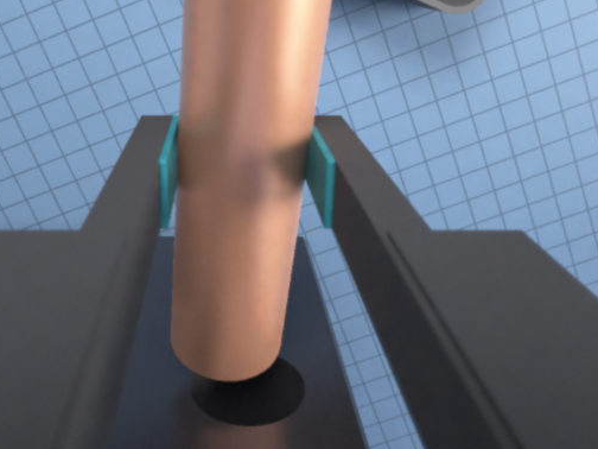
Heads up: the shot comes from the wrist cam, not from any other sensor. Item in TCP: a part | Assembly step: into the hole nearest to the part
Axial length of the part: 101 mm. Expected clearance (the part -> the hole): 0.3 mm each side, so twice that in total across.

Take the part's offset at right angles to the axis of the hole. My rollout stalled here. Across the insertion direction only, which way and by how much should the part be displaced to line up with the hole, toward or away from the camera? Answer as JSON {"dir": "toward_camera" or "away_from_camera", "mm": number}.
{"dir": "toward_camera", "mm": 6.6}

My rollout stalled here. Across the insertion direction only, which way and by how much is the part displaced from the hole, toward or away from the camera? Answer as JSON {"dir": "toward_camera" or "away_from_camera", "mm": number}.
{"dir": "away_from_camera", "mm": 6.6}

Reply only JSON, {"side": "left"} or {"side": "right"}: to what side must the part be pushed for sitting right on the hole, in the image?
{"side": "right"}

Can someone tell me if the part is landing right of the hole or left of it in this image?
It's landing left of it.

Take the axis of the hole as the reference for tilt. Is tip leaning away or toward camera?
away

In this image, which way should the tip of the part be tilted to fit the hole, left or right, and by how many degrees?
Right, 4 degrees
